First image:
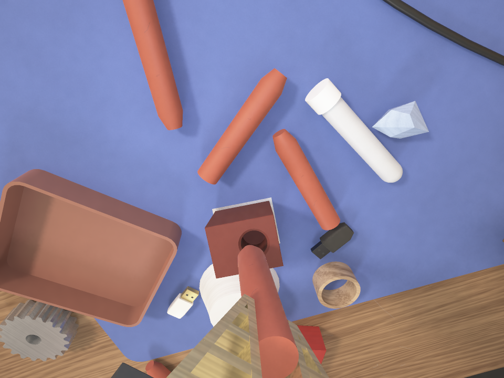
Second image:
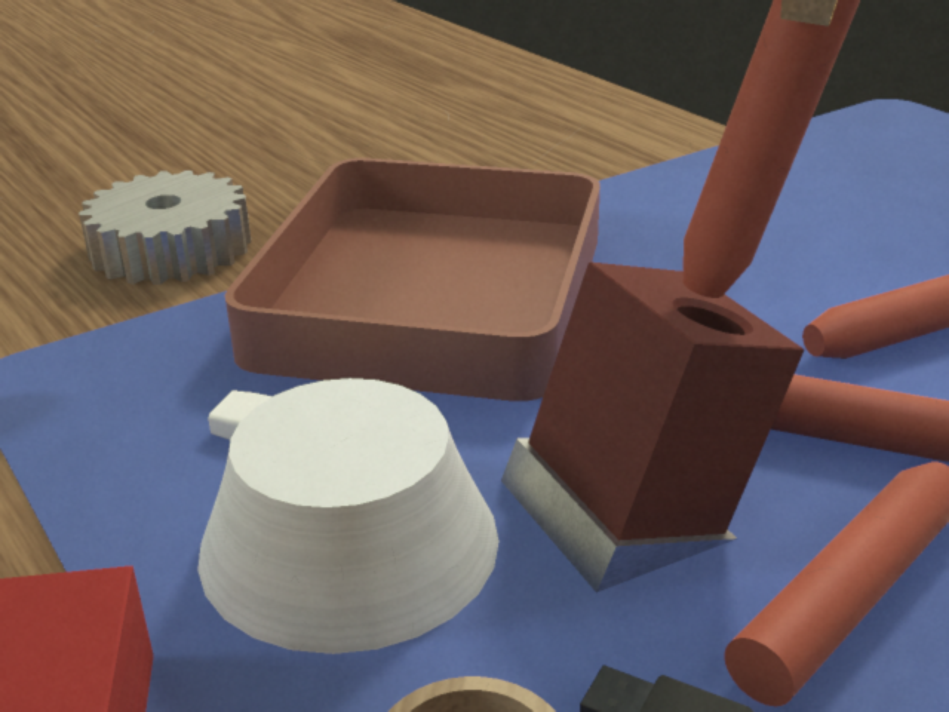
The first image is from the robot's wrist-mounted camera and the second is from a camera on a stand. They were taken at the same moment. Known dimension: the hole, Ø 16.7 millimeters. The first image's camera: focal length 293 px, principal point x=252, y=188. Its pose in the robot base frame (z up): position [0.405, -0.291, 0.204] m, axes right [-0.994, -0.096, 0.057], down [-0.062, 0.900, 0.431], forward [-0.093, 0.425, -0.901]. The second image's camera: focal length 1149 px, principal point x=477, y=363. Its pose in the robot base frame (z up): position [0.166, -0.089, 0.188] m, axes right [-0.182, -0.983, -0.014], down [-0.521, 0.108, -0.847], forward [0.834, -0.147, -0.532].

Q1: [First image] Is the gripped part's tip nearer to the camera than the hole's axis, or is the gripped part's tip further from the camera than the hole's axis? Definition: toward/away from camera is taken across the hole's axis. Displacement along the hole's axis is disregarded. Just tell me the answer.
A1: further

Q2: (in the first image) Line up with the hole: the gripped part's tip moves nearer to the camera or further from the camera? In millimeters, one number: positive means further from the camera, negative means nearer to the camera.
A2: -3.6

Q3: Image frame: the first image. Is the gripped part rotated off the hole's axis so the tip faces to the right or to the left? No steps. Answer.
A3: left

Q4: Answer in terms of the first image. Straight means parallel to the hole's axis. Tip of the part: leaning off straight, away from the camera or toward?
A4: Toward

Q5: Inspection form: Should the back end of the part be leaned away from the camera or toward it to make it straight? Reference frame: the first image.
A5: The back end should be leaned 3.1° toward the camera.

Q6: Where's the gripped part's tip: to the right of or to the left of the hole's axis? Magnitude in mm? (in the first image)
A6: left, 2.5 mm

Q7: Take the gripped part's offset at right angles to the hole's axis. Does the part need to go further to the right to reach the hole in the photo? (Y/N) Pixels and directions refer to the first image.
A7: Y

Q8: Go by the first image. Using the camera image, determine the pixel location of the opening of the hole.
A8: x=254, y=244

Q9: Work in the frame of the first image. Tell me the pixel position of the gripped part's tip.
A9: x=249, y=252

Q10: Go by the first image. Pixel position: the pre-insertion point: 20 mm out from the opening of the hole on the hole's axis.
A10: x=254, y=255

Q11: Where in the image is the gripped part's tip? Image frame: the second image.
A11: x=703, y=287

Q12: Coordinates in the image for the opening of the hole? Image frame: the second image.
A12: x=712, y=315

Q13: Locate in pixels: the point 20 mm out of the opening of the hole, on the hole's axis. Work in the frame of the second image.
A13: x=743, y=236

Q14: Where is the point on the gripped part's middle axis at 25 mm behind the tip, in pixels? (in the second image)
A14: x=742, y=188

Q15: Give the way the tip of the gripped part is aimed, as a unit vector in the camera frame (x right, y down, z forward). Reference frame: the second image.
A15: [-0.25, 0.84, 0.49]

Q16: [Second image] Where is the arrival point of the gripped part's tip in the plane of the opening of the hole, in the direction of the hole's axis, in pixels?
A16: x=694, y=308

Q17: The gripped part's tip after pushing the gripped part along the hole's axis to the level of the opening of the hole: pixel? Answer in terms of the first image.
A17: x=249, y=249

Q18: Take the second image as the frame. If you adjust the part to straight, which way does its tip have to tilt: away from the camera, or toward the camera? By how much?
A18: Toward the camera, 6.6 degrees
